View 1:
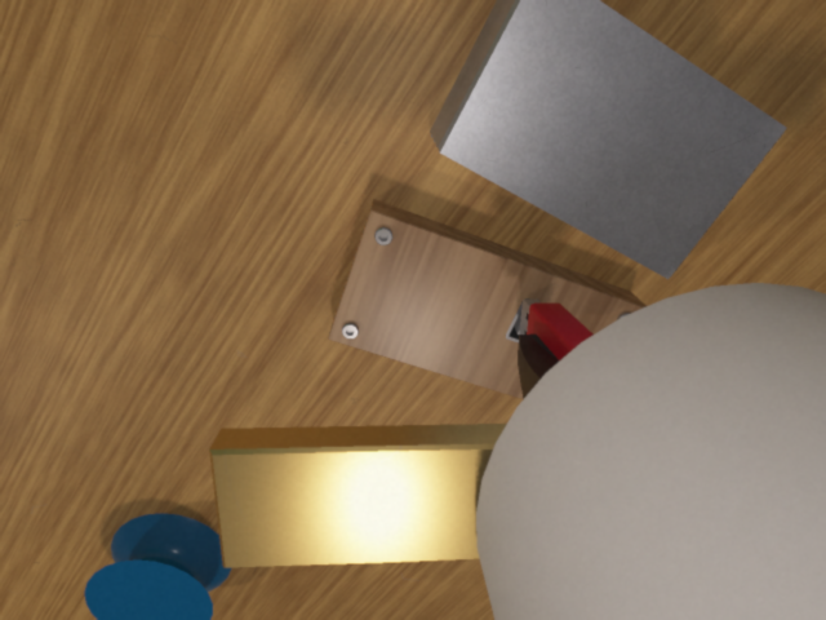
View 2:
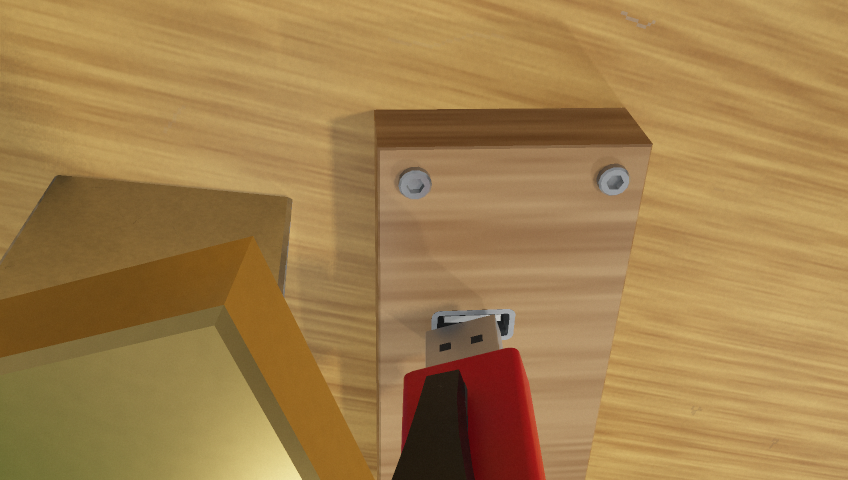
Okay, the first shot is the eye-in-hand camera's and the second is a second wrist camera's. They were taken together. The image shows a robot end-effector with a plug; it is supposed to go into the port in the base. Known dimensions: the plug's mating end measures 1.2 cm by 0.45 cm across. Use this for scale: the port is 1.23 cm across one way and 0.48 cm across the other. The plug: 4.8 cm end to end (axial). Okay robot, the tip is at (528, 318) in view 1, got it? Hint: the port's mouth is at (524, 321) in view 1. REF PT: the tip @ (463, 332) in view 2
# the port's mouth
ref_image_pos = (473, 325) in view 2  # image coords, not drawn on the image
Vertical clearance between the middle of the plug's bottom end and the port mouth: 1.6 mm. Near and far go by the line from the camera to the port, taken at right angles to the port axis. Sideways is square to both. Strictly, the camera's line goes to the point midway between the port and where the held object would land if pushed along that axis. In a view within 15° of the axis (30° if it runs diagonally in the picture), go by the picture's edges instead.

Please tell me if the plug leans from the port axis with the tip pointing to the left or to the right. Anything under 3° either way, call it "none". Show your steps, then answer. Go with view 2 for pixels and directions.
Tip at (463, 332)
30 mm back along its center line: (472, 466)
If it were straight, that would be at (491, 472)
The difference has a component of 17.6 px to the left
At about 7.38 px/mm, that's 17.6 / 7.38 = 2.4 mm
Its rear end leans asin(2.4 / 30) = 5° that way, so its tip points to the right
So: Right
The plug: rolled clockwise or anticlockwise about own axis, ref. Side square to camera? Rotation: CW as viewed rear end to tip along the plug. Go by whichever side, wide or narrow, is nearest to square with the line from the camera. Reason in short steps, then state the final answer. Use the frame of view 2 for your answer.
Across its tip, its midline runs from (429, 341) to (497, 323)
Square to the camera, that would run from (427, 334) to (499, 330)
So it's rolled about 13° anticlockwise
So: Anticlockwise
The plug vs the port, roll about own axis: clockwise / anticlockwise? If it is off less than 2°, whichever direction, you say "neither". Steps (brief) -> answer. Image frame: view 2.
Across its tip, its midline runs from (429, 341) to (497, 323)
Matched to the port, that would run from (427, 331) to (498, 333)
So it's rolled about 19° anticlockwise
So: Anticlockwise
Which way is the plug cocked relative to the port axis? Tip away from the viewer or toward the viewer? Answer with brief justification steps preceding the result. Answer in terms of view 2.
If it were straight, the plug would be seen about 40° from end-on
It's seen about 37° from end-on
Its rear end leans 40 - 37 = 3° toward the viewer, so its tip points away from the viewer
So: Away
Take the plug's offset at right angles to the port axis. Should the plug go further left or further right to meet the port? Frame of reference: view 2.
right
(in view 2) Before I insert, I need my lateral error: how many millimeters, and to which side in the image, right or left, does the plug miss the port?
1.8 mm, left
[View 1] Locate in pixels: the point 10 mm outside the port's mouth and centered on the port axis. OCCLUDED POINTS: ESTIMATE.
(532, 337)
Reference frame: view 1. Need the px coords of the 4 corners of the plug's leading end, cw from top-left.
(522, 298), (537, 298), (533, 337), (518, 337)
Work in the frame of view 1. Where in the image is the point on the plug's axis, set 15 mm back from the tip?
(545, 338)
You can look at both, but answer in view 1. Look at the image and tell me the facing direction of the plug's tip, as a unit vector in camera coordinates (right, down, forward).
[-0.09, -0.35, 0.93]
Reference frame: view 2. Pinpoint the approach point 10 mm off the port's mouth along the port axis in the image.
(481, 365)
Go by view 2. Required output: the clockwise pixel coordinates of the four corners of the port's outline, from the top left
(437, 315), (509, 313), (507, 335), (436, 338)
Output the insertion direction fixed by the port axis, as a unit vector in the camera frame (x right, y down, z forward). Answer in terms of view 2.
[-0.10, -0.54, 0.84]
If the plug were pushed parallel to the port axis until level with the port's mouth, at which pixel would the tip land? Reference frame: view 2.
(462, 326)
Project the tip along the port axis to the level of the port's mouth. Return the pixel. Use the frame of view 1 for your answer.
(526, 315)
